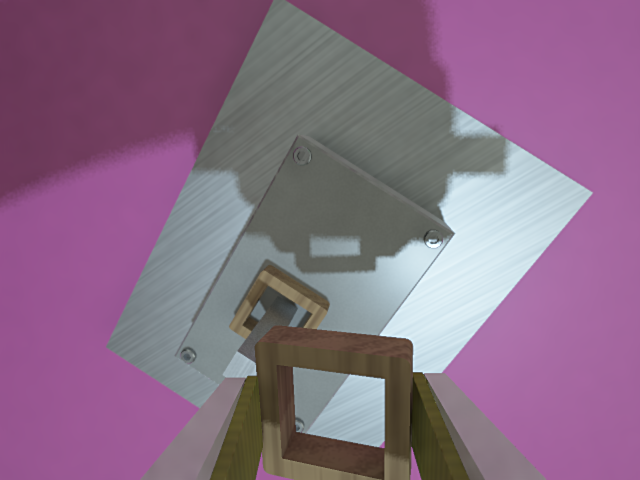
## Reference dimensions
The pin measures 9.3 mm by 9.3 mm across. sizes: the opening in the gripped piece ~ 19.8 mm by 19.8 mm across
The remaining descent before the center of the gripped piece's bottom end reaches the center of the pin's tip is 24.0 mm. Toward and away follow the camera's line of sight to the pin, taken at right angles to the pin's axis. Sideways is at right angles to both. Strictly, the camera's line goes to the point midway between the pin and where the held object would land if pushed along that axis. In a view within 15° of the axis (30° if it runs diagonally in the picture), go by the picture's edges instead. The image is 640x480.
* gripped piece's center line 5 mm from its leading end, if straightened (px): (337, 413)
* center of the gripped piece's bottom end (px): (340, 396)
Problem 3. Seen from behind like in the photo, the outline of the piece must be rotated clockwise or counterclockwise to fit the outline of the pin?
clockwise
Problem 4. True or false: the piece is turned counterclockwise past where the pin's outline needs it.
True
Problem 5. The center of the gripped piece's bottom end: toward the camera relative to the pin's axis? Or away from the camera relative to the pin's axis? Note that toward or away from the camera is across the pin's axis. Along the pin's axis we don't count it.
toward
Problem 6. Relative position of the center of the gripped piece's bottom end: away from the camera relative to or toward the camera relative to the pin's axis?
toward
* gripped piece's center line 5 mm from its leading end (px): (333, 412)
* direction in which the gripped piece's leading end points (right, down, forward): [0.29, -0.19, 0.94]
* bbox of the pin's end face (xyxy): [222, 351, 264, 392]
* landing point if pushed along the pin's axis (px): (350, 339)
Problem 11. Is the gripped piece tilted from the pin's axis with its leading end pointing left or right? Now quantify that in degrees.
right, 8°
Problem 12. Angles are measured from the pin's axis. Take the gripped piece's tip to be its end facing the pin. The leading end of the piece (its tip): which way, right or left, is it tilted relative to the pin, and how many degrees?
Right, 8°
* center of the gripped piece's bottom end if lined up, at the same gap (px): (204, 433)
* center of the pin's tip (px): (243, 372)
